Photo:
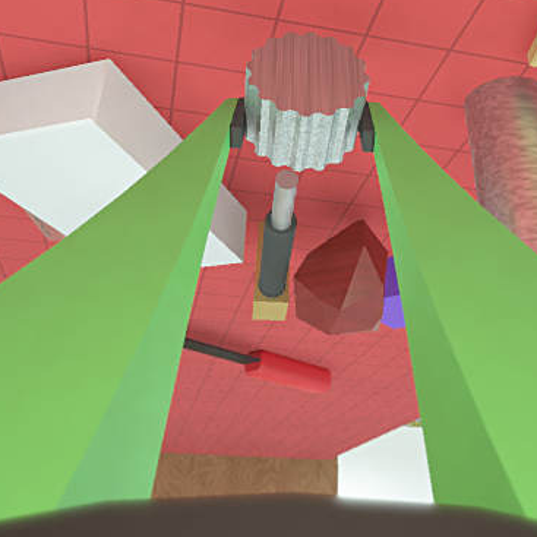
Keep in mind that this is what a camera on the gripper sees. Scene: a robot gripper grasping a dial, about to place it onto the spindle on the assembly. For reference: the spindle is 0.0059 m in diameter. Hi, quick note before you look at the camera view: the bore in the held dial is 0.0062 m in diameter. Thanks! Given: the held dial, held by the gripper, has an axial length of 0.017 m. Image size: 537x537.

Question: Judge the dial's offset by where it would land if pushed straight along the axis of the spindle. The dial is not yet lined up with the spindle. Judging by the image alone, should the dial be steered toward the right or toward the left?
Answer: Toward the left

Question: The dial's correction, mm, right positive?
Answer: -1.5 mm

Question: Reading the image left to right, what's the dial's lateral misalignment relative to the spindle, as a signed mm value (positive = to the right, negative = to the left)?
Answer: +1.5 mm

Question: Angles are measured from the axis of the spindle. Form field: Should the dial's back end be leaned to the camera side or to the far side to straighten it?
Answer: The back end should be leaned 9.1° to the camera side.

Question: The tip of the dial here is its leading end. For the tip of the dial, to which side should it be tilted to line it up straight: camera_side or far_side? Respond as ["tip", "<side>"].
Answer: ["tip", "far_side"]

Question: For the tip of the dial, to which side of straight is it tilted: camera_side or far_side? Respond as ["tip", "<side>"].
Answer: ["tip", "camera_side"]
